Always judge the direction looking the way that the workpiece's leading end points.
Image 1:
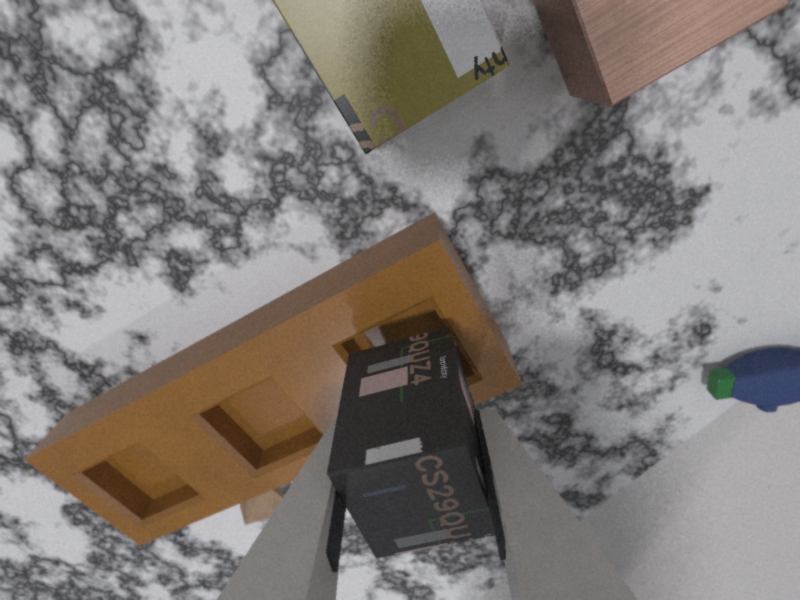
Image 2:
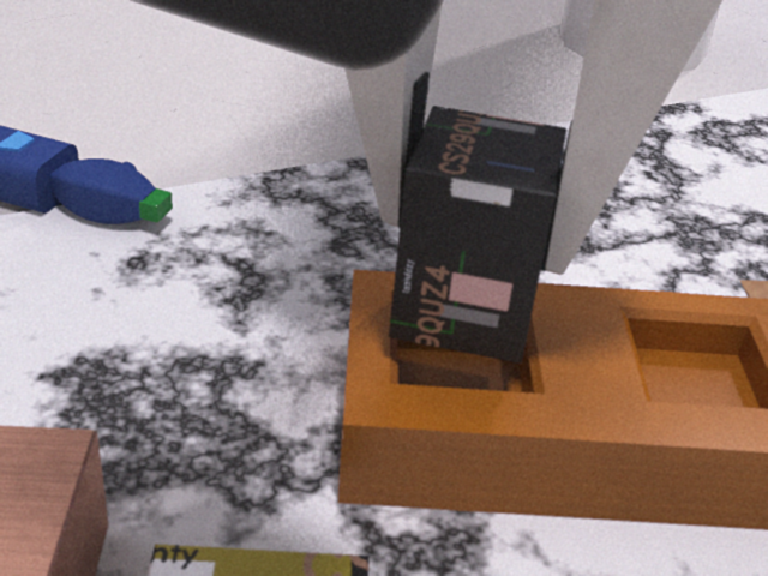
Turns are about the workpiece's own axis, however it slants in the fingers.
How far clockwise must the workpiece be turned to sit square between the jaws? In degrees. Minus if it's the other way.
+11

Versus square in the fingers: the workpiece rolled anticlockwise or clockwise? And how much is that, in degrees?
Anticlockwise, 11 degrees
